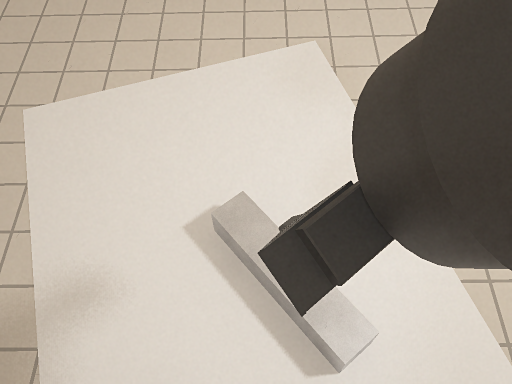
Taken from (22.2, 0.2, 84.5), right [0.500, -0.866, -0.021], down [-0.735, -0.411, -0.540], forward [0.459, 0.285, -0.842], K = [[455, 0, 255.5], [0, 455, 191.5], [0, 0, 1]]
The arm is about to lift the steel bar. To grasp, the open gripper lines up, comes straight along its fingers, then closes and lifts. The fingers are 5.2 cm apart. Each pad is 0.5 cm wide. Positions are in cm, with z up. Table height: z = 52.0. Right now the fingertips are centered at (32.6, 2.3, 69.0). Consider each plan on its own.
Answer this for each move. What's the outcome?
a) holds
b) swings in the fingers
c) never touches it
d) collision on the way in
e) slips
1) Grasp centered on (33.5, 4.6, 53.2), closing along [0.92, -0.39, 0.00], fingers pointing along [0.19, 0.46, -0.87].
a
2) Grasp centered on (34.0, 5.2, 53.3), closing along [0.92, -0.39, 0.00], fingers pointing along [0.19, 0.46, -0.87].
a
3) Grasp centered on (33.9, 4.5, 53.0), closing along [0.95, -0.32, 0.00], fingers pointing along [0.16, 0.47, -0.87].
a
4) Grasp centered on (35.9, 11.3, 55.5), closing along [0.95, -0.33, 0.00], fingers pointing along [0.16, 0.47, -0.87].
c
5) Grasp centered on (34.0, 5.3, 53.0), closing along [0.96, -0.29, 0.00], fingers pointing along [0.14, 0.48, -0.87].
a
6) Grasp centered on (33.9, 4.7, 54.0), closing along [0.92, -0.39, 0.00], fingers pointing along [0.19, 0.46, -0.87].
a
